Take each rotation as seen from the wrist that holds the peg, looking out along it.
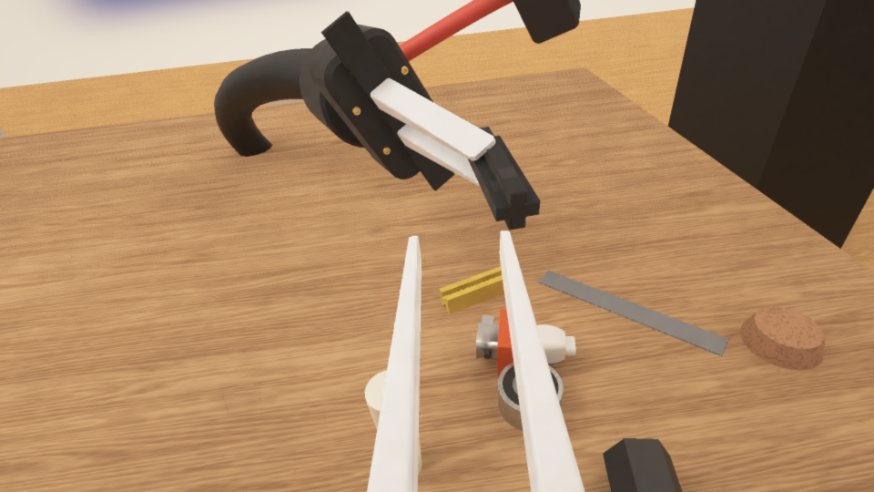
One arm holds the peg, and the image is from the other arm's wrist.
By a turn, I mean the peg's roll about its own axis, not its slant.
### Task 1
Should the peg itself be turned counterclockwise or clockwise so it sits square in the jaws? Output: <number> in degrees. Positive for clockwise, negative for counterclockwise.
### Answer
25

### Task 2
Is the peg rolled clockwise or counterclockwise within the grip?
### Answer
counterclockwise

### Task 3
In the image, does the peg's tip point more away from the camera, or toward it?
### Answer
toward
